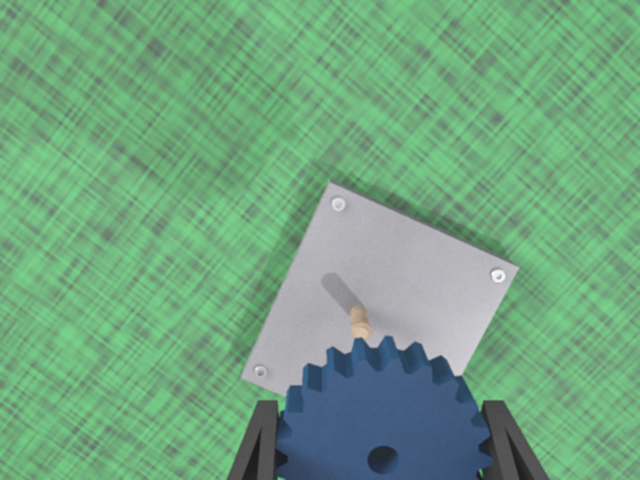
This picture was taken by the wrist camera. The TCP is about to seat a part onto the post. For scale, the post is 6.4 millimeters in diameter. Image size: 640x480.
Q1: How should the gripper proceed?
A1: It's lined up and straight, so slide it straight on.

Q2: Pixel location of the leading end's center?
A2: [377, 428]

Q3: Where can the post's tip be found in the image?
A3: [362, 333]

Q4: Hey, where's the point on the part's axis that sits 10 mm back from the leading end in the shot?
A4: [382, 453]

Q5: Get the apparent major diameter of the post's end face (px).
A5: 11

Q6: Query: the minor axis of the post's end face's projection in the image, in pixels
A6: 11

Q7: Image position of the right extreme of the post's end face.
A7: [367, 332]

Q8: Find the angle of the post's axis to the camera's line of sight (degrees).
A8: 21

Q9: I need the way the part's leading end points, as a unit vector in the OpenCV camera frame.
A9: [0.00, -0.22, 0.98]
